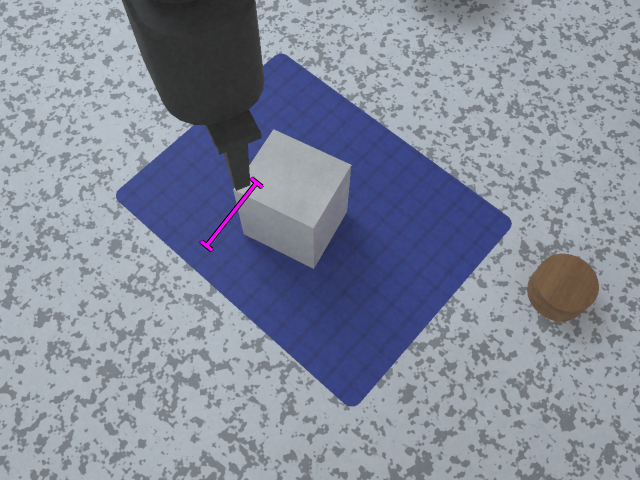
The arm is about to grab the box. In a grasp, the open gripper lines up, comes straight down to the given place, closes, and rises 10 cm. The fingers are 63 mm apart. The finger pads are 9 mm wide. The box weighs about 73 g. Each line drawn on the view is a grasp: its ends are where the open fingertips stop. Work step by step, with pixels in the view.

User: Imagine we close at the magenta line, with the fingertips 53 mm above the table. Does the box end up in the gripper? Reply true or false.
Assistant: Open fingertips: (206, 245) and (256, 182)
Way in: a finger hits the box at (253, 160).
Answer: false
